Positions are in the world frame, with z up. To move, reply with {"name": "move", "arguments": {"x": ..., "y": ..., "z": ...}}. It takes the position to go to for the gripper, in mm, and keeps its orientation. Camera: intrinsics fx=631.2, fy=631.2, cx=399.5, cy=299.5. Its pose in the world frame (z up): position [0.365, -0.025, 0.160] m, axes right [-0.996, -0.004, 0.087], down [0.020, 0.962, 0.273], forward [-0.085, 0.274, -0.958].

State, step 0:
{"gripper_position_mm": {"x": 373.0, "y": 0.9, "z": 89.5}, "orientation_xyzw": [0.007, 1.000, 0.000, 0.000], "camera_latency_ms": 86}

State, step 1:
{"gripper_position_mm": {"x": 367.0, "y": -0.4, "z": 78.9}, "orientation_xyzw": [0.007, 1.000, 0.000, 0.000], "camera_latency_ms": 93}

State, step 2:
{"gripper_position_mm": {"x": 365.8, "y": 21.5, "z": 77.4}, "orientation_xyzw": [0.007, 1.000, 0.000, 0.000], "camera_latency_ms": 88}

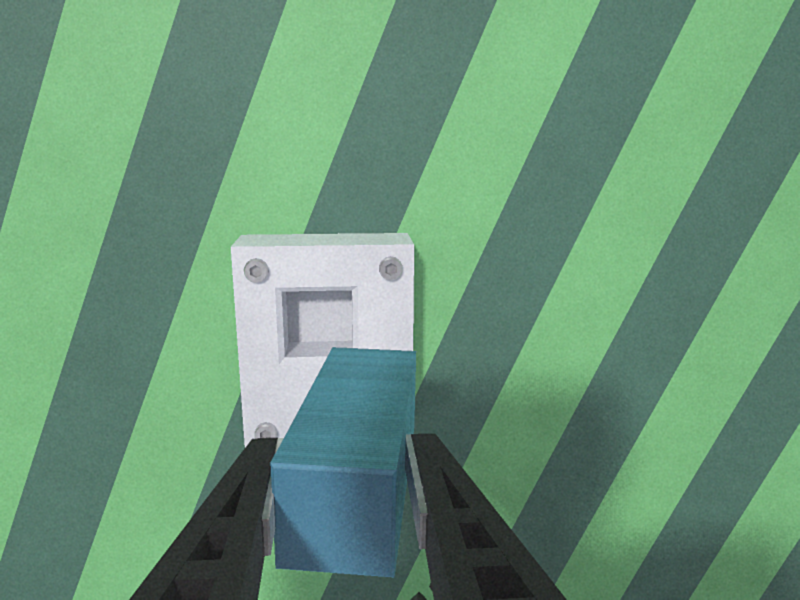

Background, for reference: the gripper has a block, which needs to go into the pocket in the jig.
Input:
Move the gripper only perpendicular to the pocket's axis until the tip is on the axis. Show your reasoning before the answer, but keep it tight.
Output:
Now at {"x": 365.8, "y": 21.5, "z": 77.4}
Move by {"x": 11.7, "y": 0.2, "z": 0.0}
x: 365.8 + 11.7 = 377.5
y: 21.5 + 0.2 = 21.7
z: 77.4 + 0.0 = 77.4
=> {"name": "move", "arguments": {"x": 377.5, "y": 21.7, "z": 77.4}}

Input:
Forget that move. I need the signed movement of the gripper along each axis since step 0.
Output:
{"x": -7.2, "y": 20.6, "z": -12.1}
